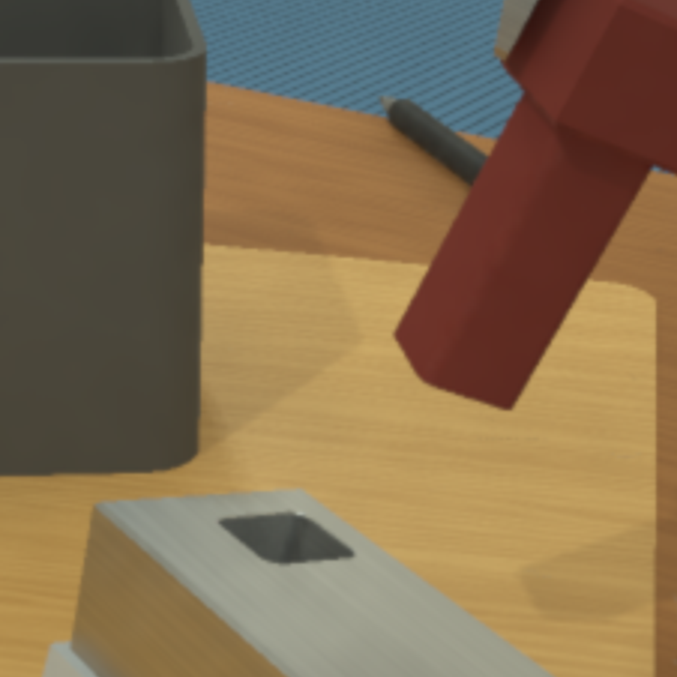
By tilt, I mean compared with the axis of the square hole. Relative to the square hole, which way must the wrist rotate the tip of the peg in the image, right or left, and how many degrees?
Right, 15 degrees

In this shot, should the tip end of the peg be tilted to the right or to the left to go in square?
It should be tilted to the right.

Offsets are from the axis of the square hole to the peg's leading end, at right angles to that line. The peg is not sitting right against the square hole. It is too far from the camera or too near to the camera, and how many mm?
Too near to the camera, by 2.8 mm.

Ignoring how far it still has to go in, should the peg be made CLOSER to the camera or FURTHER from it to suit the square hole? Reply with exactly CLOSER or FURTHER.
FURTHER

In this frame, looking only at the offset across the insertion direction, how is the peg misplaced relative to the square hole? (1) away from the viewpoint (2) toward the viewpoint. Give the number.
2

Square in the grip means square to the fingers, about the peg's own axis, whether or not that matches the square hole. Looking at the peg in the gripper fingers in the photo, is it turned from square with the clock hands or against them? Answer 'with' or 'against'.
against

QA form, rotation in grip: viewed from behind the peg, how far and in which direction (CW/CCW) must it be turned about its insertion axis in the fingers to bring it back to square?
25° CW

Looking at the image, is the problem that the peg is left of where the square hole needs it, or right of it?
It's right of it.

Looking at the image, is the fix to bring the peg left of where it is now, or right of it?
The fix is to bring it left.

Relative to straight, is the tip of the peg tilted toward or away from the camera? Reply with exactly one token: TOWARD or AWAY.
AWAY

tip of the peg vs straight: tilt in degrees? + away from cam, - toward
+4°

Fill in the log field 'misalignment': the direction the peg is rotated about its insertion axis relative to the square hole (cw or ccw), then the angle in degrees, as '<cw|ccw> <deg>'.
cw 16
